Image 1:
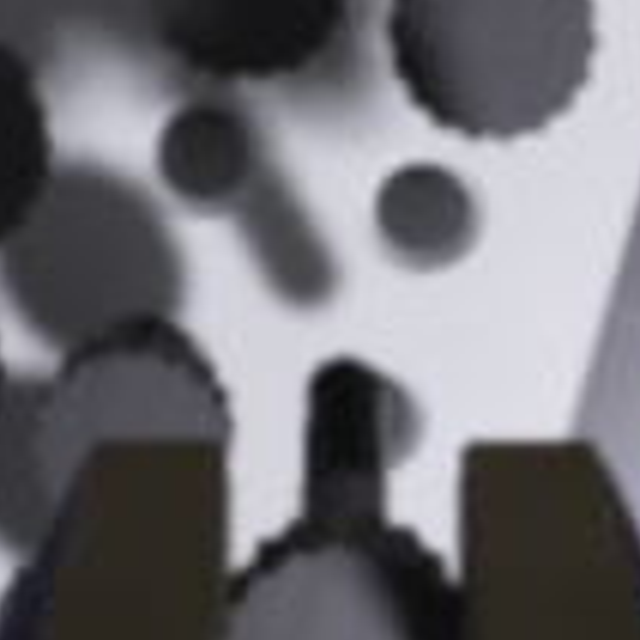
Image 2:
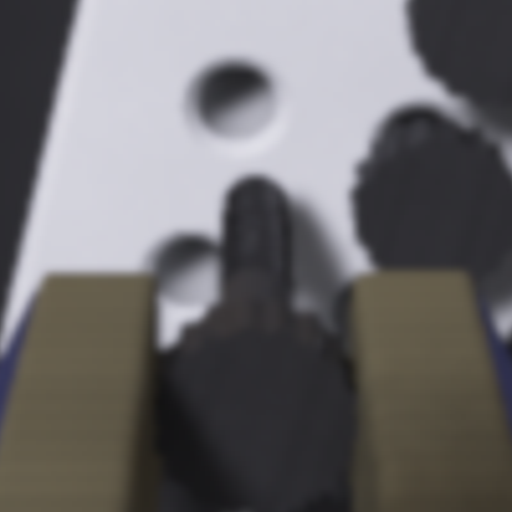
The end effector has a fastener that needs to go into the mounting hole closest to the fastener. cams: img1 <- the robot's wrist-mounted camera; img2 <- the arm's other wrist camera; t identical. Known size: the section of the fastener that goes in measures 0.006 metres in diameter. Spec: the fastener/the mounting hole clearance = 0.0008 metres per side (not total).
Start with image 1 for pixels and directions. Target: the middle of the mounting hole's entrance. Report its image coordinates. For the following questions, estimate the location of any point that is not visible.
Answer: x=366, y=419
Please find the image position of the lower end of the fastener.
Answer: x=344, y=390
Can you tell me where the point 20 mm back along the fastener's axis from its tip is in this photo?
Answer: x=344, y=509
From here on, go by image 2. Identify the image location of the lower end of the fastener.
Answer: x=255, y=203
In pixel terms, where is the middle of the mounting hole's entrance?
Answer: x=236, y=107
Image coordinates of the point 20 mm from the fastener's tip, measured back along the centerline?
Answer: x=255, y=301
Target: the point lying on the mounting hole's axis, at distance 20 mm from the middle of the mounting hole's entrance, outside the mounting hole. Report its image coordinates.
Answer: x=236, y=191
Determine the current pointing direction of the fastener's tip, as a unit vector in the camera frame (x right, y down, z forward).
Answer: [0.00, -0.30, 0.95]
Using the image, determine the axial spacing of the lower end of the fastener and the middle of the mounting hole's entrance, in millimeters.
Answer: 8.6
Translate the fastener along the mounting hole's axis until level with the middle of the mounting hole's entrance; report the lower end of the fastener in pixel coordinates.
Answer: x=254, y=167
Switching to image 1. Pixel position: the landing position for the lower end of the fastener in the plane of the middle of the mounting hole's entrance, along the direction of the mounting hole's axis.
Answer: x=345, y=348
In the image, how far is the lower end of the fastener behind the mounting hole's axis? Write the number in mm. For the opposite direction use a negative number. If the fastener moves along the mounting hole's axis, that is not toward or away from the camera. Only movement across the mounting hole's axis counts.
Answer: -5.8
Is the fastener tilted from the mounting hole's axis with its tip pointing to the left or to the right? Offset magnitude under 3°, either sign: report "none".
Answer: none
